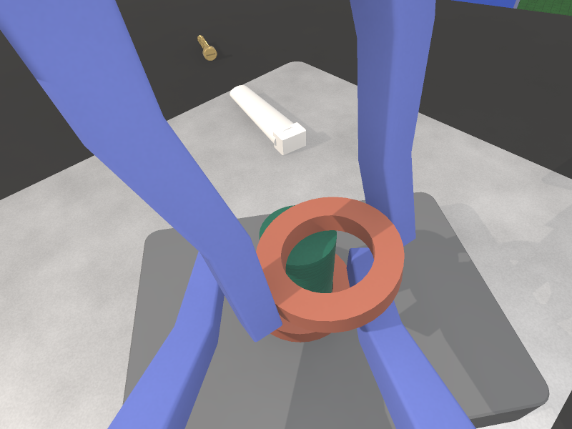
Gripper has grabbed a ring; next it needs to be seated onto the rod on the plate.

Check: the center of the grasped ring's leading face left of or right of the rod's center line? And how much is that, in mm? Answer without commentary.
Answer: Right, 9 mm
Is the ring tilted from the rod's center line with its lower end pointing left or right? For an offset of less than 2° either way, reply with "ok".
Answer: Right
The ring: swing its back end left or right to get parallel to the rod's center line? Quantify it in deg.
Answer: Right, 7.4°
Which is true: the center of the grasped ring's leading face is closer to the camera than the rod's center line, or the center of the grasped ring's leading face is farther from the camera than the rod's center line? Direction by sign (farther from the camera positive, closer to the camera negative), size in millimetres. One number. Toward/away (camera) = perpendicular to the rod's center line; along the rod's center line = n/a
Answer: -13
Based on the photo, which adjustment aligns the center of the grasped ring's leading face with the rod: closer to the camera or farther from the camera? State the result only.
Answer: Farther
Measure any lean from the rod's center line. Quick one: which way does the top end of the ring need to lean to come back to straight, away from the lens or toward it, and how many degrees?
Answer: Away from the lens, 1.7°
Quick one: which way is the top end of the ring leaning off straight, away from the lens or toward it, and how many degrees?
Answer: Toward the lens, 1.7°
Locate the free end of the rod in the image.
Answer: x=297, y=233
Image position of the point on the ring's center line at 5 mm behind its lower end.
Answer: x=327, y=255
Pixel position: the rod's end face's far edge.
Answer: x=299, y=205
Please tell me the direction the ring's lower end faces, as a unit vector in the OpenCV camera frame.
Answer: [0.18, 0.64, 0.74]
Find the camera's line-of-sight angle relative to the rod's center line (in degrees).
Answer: 39.3°
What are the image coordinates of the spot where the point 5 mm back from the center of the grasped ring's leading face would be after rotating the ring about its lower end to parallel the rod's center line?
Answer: x=329, y=254
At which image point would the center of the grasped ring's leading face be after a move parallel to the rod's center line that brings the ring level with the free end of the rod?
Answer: x=328, y=270
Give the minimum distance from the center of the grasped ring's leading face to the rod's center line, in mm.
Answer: 16 mm
